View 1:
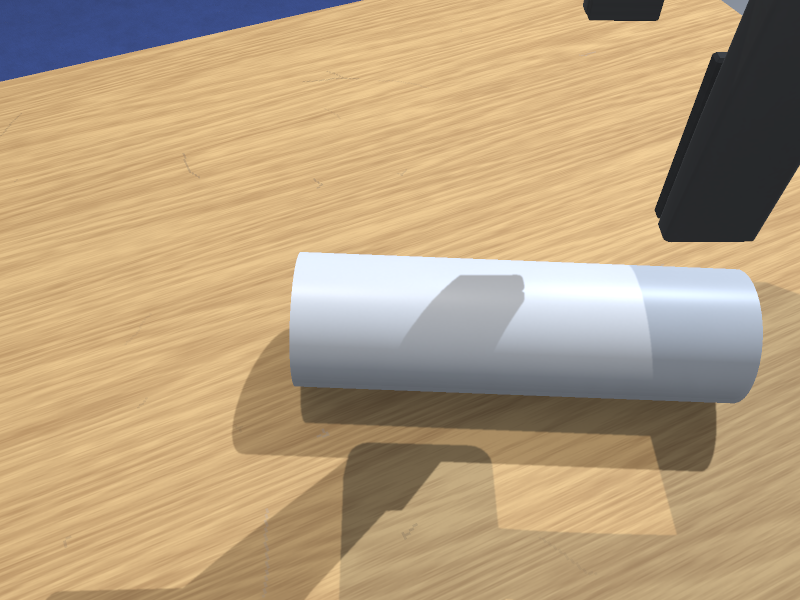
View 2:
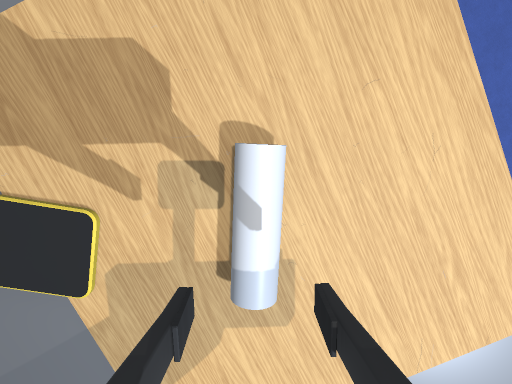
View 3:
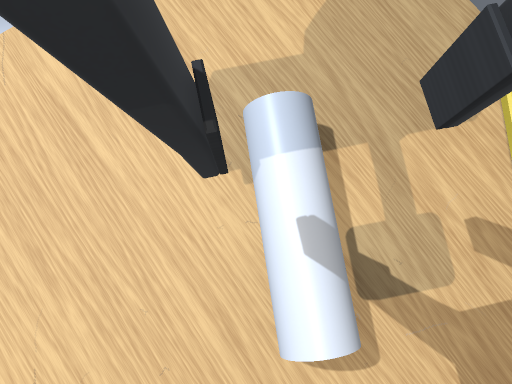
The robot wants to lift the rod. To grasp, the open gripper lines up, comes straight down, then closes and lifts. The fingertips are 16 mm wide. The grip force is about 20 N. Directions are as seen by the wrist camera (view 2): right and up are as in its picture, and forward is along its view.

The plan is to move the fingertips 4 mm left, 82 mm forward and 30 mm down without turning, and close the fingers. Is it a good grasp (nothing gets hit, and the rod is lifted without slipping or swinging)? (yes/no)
yes

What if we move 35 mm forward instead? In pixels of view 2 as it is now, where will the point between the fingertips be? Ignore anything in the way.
(254, 278)

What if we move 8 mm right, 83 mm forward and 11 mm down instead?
(264, 273)

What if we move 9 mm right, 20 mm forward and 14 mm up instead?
(270, 263)

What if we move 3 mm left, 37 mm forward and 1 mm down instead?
(249, 279)

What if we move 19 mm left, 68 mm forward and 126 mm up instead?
(229, 95)

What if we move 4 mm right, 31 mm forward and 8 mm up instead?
(261, 268)

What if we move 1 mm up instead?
(254, 297)

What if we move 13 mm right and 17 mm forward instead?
(277, 288)
